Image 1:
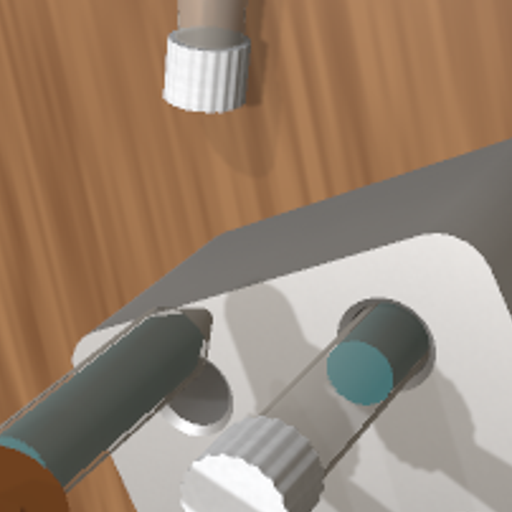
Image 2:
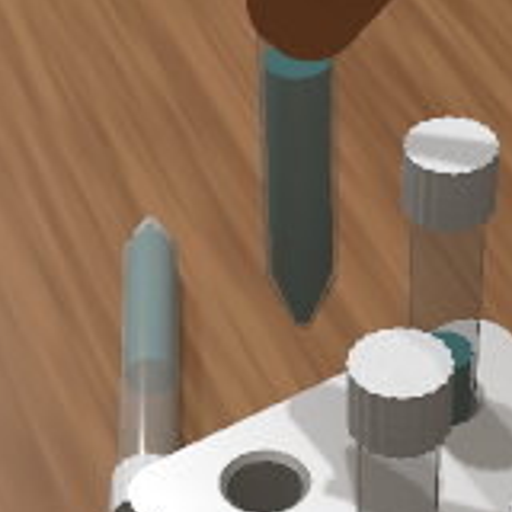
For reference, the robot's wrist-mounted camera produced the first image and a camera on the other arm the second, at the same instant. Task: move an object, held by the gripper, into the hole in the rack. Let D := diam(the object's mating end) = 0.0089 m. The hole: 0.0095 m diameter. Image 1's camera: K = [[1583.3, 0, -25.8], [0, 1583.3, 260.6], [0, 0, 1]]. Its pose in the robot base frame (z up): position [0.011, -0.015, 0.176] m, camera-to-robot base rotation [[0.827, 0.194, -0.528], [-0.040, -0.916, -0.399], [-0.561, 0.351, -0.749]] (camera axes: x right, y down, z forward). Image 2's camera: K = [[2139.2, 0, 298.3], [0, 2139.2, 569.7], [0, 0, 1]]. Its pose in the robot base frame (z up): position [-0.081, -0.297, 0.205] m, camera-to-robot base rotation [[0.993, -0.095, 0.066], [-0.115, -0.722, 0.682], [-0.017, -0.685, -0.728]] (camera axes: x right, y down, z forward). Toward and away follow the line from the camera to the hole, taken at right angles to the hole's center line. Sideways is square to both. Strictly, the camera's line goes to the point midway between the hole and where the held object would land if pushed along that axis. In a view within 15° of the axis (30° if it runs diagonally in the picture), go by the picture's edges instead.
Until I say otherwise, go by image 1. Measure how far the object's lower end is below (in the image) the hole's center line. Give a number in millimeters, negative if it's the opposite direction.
-5.7
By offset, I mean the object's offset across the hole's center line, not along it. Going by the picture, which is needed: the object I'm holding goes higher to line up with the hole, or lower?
lower
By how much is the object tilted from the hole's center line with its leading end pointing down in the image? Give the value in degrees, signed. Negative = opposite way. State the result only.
0.0
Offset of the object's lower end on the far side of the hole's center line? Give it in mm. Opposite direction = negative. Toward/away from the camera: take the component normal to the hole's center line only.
-17.0
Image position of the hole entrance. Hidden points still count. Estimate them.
[190, 393]
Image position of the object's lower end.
[203, 317]
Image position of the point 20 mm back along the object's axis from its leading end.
[114, 391]
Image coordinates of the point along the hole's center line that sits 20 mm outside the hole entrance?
[110, 466]
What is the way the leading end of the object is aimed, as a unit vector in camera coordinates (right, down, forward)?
[0.56, -0.35, 0.75]
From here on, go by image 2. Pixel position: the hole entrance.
[264, 481]
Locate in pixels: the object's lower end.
[302, 323]
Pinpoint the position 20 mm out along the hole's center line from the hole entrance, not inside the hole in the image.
[259, 359]
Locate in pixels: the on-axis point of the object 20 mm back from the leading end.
[300, 193]
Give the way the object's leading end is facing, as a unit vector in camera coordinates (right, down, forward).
[0.02, 0.68, 0.73]
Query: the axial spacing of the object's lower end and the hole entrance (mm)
10.8
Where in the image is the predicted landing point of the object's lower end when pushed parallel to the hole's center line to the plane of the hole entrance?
[304, 387]
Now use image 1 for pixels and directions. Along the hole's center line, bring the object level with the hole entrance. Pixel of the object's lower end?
[245, 282]
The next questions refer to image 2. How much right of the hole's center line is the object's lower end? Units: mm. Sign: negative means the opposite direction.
5.3
